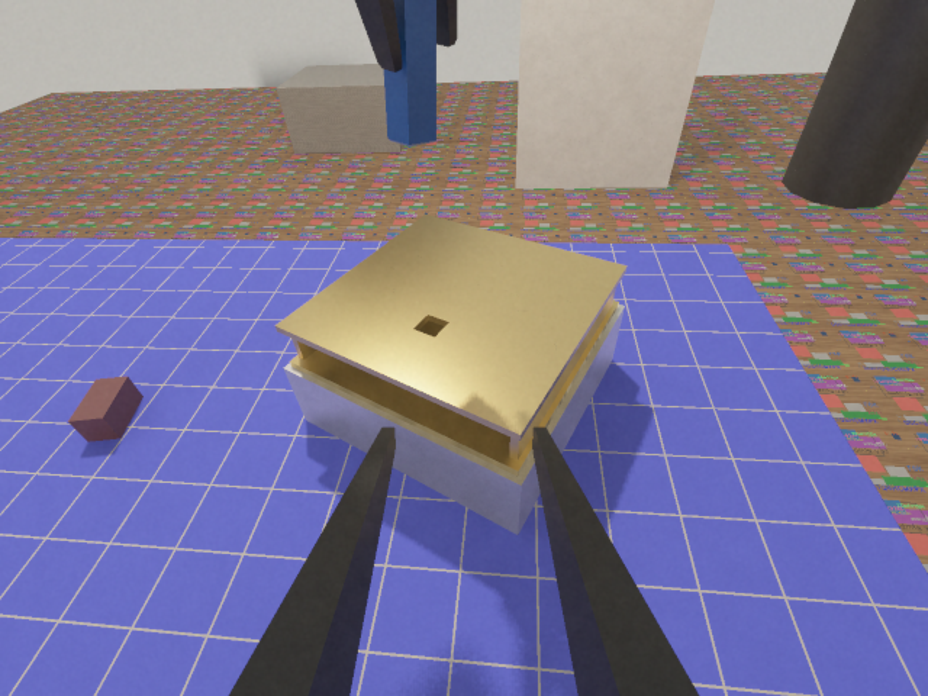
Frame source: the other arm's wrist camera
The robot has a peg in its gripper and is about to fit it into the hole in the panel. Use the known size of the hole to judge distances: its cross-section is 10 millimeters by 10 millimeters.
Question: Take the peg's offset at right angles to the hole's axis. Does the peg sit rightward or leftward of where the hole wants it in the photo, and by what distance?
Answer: Rightward, 0.9 mm
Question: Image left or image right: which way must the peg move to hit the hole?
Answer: Image left
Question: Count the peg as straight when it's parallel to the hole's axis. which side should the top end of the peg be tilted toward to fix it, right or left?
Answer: left
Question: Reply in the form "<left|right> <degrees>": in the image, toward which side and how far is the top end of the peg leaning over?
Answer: right 5
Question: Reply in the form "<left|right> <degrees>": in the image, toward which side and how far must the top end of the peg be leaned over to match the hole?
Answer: left 5
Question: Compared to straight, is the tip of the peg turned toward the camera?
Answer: Yes
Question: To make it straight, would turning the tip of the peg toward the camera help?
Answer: No
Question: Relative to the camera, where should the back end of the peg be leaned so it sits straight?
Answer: Toward the camera
